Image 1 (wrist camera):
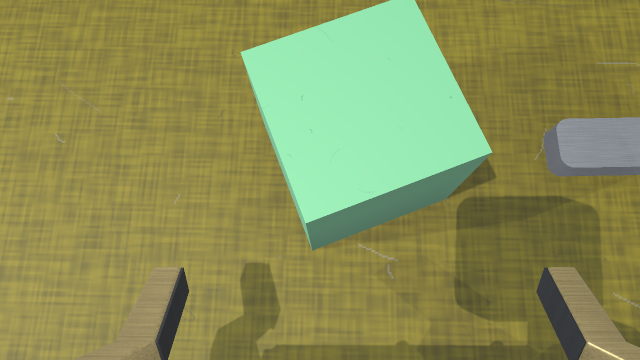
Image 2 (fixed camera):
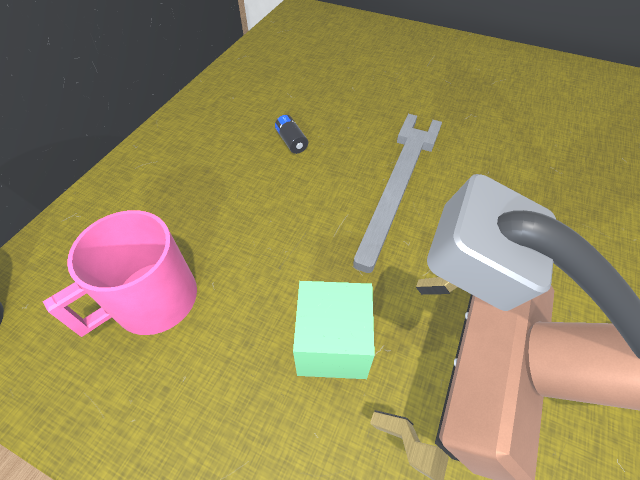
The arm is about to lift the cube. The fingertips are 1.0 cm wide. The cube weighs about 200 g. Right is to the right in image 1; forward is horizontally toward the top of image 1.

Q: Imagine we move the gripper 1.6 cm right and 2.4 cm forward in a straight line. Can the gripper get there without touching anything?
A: Yes
